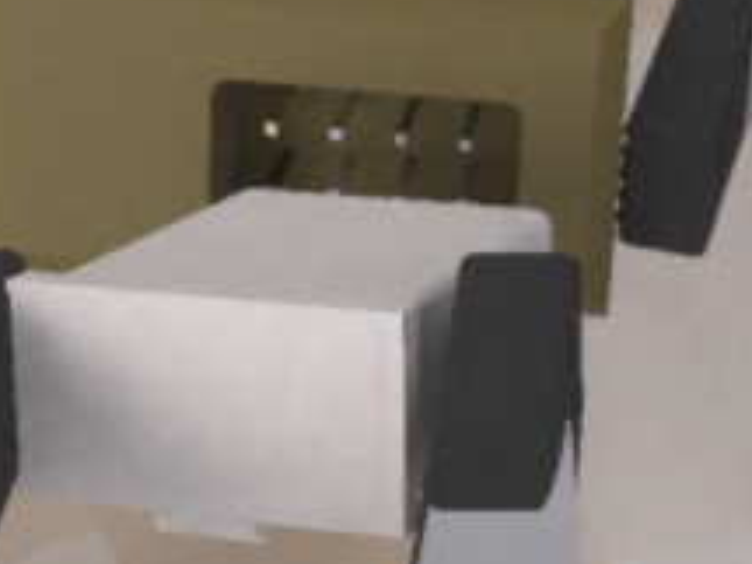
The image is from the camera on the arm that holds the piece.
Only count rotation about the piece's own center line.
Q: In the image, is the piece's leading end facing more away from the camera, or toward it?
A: away
